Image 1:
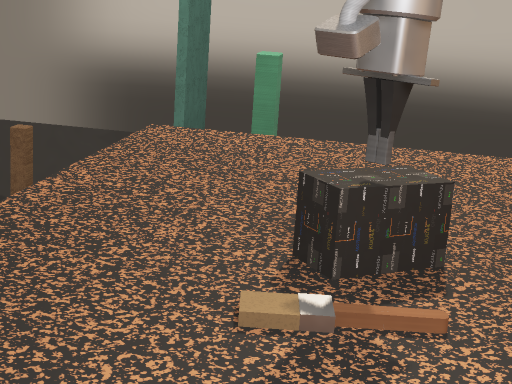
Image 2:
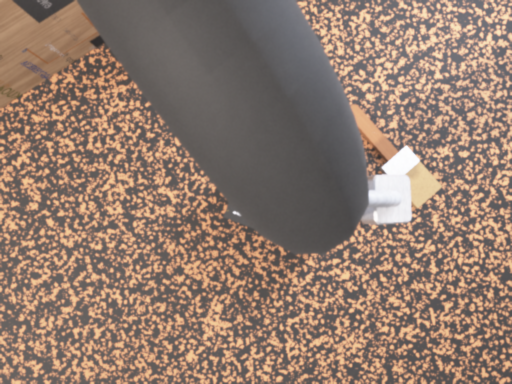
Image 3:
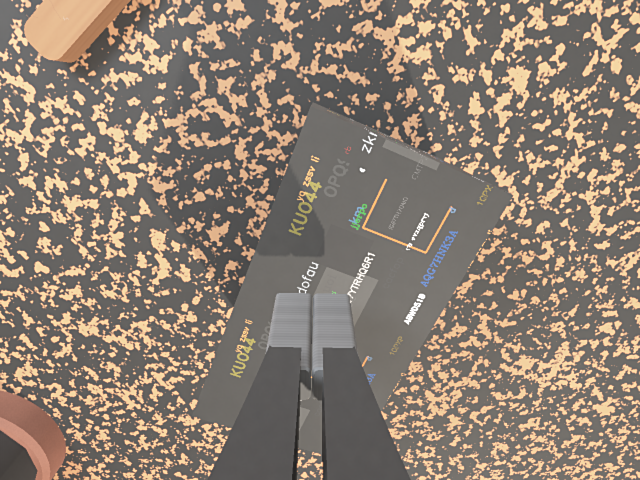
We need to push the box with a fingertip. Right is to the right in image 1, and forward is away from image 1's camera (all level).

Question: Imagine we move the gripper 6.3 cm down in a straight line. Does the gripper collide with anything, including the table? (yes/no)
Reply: yes
